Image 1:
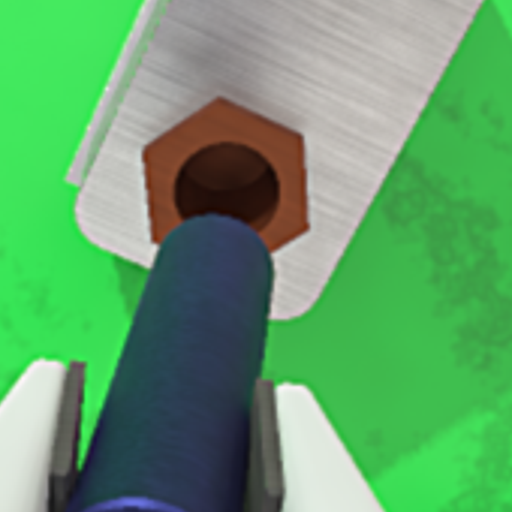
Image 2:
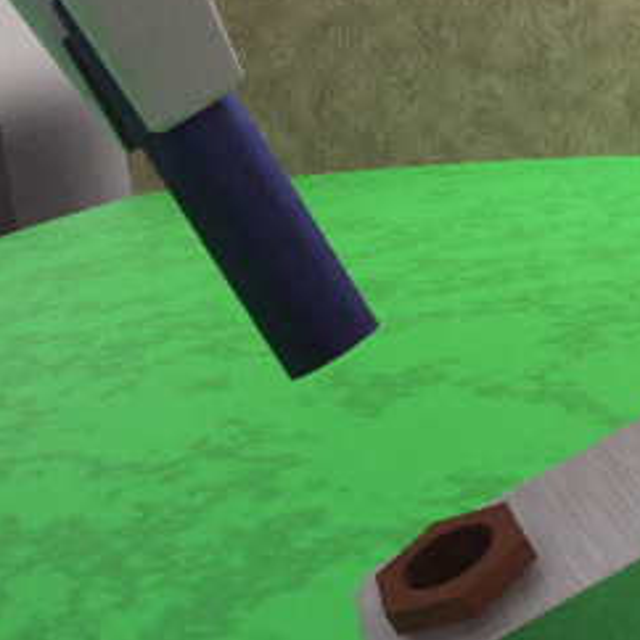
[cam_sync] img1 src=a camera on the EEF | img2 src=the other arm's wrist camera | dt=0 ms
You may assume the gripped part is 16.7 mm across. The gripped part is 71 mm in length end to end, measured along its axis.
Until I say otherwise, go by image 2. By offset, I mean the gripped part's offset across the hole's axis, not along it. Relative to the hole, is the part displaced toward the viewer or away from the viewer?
Away from the viewer

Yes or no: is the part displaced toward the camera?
No

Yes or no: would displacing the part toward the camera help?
Yes

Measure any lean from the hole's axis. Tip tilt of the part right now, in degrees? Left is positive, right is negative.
-2°

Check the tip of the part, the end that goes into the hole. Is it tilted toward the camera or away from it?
Toward the camera

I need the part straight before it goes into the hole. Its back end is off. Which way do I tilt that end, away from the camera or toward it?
Toward the camera.

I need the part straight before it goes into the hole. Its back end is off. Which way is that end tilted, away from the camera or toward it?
Away from the camera.

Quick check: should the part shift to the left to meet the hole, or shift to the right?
It should shift to the left.
